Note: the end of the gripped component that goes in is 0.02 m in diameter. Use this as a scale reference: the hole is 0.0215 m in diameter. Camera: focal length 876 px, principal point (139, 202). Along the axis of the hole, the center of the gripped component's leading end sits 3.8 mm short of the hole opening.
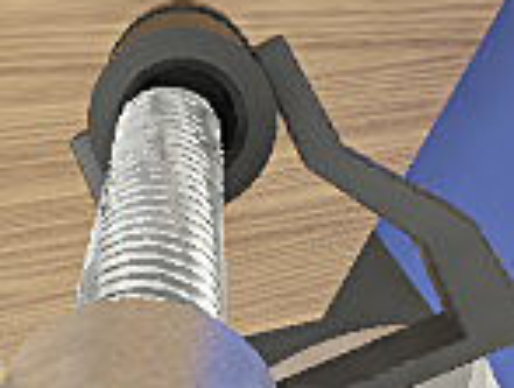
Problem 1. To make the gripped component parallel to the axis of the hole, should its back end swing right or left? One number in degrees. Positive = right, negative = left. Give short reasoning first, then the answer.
Leading end at (169, 133)
50 mm back along its center line: (154, 276)
If it were straight, that would be at (163, 202)
The difference has a component of 9.4 px left
At about 7.28 px/mm, that's 9.4 / 7.28 = 1.3 mm
Its back end leans asin(1.3 / 50) = 1° that way, so its leading end points right
=> 1
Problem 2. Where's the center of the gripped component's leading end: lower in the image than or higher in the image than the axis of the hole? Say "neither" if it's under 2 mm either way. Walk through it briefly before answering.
Leading end at (169, 133), hole at (182, 123)
Gap along the axis ≈ 3.8 mm
Pushed straight in, it lands at (169, 129)
Its miss has a component of 6.0 px toward the bottom of the picture
Scale that way ≈ 5.09 px/mm
Offset = 6.0 / 5.09 = 1.2 mm
=> neither
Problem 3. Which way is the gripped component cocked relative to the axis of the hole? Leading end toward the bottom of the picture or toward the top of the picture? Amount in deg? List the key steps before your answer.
Leading end at (169, 133)
50 mm back along its center line: (154, 276)
If it were straight, that would be at (163, 202)
The difference has a component of 76.6 px toward the bottom of the picture
At about 6.94 px/mm, that's 76.6 / 6.94 = 11.0 mm
Its back end leans asin(11.0 / 50) = 13° that way, so its leading end points toward the top of the picture
=> Up, 13°
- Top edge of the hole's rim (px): (182, 68)
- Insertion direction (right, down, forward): [0.05, -0.26, 0.96]
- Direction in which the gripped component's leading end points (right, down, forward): [0.07, -0.47, 0.88]
